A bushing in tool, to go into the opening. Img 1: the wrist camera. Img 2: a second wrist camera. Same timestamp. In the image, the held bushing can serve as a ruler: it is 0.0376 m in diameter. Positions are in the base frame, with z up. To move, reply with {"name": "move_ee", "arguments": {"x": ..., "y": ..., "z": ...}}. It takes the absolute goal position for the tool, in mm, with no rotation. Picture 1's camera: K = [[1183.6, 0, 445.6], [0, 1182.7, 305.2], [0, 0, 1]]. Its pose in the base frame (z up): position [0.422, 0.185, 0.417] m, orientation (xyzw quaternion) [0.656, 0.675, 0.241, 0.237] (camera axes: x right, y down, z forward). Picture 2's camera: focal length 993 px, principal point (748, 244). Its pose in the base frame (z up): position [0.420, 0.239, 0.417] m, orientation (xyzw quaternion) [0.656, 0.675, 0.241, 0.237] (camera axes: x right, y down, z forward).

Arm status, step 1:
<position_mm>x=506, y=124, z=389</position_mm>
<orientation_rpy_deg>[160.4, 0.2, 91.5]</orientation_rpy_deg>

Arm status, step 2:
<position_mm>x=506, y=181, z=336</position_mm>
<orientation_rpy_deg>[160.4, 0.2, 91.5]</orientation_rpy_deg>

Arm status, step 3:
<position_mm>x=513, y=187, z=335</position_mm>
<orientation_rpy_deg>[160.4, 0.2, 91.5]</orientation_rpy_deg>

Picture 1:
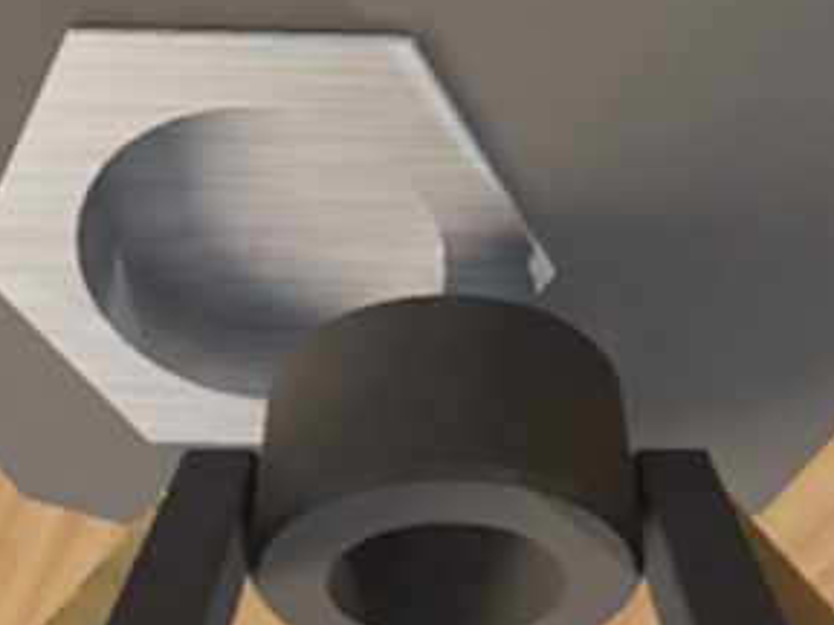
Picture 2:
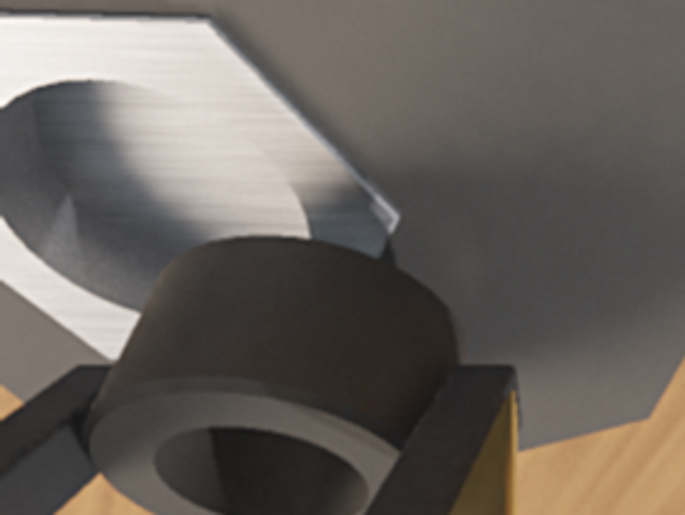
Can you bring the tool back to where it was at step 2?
{"name": "move_ee", "arguments": {"x": 506, "y": 181, "z": 336}}
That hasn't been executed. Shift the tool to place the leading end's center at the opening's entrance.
{"name": "move_ee", "arguments": {"x": 500, "y": 168, "z": 328}}
